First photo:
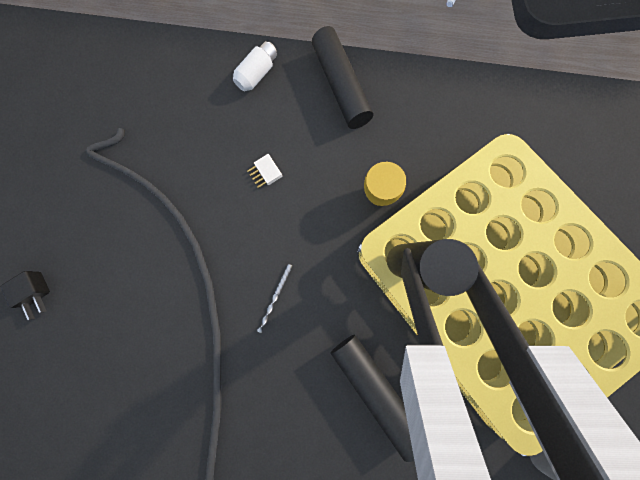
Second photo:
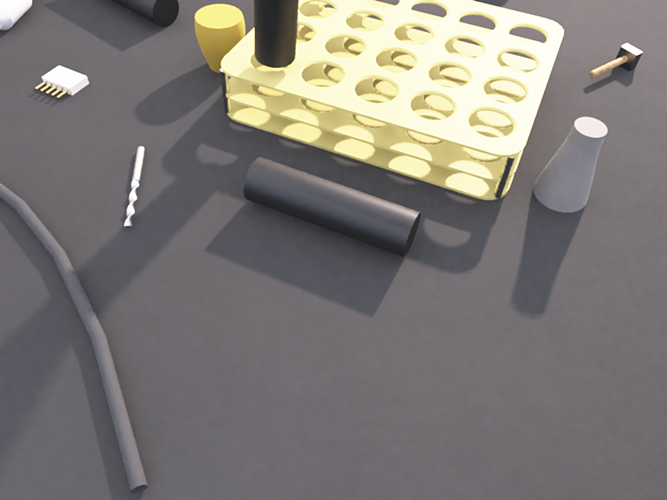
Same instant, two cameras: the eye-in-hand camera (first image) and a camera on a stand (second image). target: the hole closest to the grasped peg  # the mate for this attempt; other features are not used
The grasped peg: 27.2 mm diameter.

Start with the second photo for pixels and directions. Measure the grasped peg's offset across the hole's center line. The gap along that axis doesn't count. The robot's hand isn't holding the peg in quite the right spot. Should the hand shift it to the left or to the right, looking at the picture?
It should shift it to the left.
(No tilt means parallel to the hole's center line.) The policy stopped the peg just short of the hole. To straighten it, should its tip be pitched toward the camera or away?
Its tip should be pitched toward the camera.
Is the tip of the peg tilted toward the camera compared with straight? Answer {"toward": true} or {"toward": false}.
{"toward": false}
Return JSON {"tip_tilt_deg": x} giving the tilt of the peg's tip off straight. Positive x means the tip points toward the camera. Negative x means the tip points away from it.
{"tip_tilt_deg": -6.5}
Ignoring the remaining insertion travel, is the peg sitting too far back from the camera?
No.
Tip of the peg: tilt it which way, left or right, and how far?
2.9° to the right
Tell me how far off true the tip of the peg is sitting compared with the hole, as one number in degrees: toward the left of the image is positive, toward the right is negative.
2.9°
